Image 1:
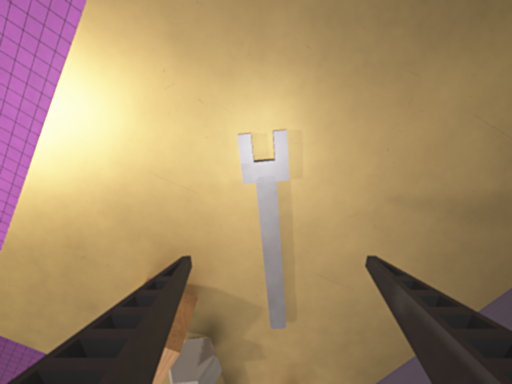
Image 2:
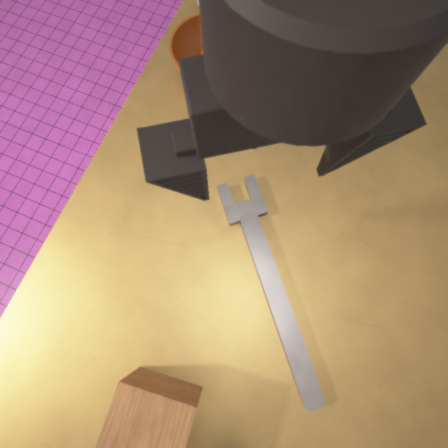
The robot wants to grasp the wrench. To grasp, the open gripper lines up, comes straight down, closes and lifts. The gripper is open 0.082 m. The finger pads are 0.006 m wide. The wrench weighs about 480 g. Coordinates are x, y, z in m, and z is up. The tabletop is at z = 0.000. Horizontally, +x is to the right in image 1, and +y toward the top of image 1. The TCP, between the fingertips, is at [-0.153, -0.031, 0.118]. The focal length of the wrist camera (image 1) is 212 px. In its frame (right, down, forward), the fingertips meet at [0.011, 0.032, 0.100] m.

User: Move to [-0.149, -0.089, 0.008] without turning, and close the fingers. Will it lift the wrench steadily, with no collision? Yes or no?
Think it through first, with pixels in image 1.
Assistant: Open fingertips: [231, 238] and [309, 238]
Their height above the table: 0.008 m
Way in: clear.
The fingers overlap it by 0.004 m from their tips.
Width at the pads: 0.019 m
Once gripped, the pads press on it about 5° from head-on.
Weight: about 480 g
Center of mass: [270, 236], 0.002 m horizontally from the middle of where it's gripped
The pads can hold that.
Answer: Yes
